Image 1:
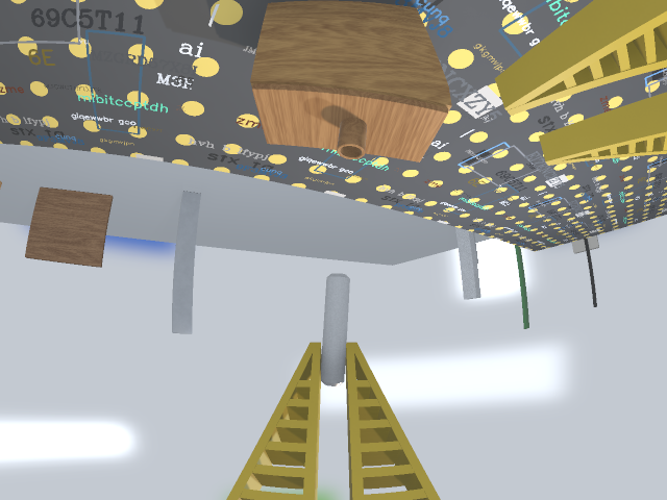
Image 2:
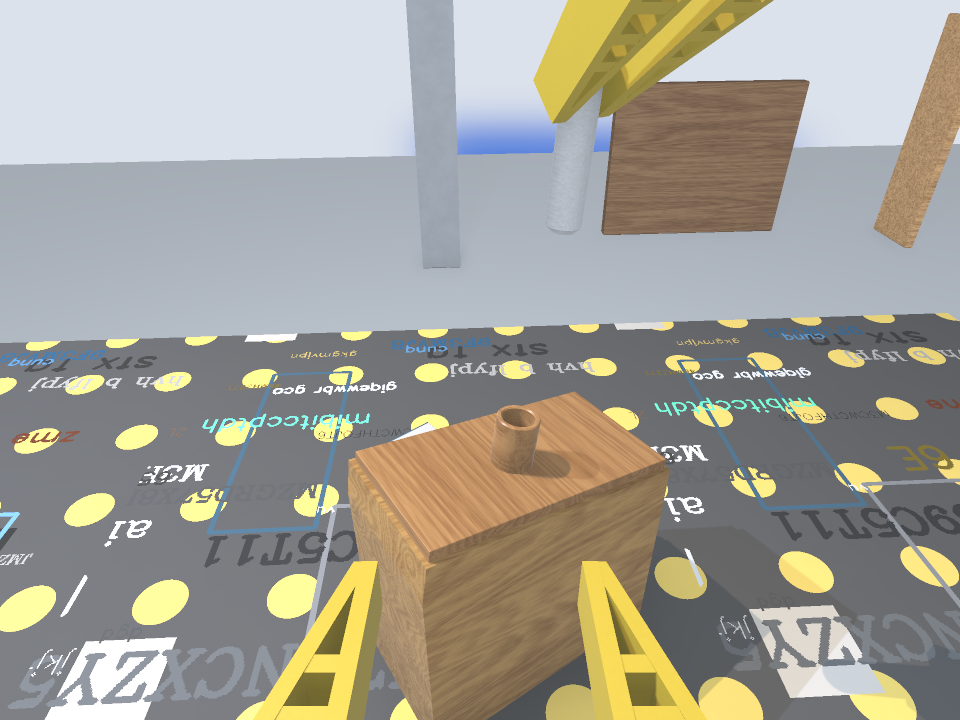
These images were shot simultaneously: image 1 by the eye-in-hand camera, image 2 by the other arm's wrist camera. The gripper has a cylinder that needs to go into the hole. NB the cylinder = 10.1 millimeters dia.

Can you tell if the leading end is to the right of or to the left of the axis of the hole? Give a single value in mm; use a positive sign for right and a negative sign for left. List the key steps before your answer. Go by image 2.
Leading end at (562, 231), hole at (518, 416)
Gap along the axis ≈ 64.6 mm
Pushed straight in, it lands at (527, 424)
Its miss has a component of 9.8 px right
Scale that way ≈ 3.06 px/mm
Offset = 9.8 / 3.06 = 3.2 mm
Final answer: 3.2
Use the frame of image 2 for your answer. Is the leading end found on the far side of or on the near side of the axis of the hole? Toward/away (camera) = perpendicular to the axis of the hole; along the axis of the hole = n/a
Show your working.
Image 2: leading end at (562, 231), hole at (518, 416)
Image 1: leading end at (338, 274), hole at (350, 152)
Let g be the gap along the axis, d the offset away from image 2's camera, and s the offset to the right in image 2
s ≈ 3.2 mm
In image 2 it looks 52.3 mm out along the axis: 0.84 g + 0.54 d = 52.3
In image 1 it looks 0.5 mm across the axis (right is positive): -0.7 d - 0.71 s = 0.5
Solving: g = 64.8 mm, d = -4.0 mm
Final answer: near side
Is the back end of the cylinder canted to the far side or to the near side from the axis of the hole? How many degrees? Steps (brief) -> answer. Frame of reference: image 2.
Leading end at (562, 231)
20 mm back along its center line: (572, 156)
If it were straight, that would be at (575, 156)
The difference has a component of 0.4 px to the near side
At about 0.62 px/mm, that's 0.4 / 0.62 = 0.6 mm
Its back end leans asin(0.6 / 20) = 2° that way, so its leading end points to the far side
Final answer: 2° to the near side
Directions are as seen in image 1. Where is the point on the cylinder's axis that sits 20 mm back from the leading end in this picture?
(335, 321)
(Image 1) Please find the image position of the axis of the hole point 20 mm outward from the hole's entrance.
(347, 186)
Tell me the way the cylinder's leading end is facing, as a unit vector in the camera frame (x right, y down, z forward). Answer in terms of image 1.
[0.06, -0.97, 0.24]
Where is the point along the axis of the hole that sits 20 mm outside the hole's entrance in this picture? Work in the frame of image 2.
(527, 363)
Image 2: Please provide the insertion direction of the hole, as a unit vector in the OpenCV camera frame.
[-0.11, 0.88, 0.47]
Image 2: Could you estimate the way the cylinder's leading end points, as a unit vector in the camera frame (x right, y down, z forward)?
[-0.07, 0.87, 0.49]
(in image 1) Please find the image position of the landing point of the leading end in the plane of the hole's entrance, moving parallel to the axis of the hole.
(352, 147)
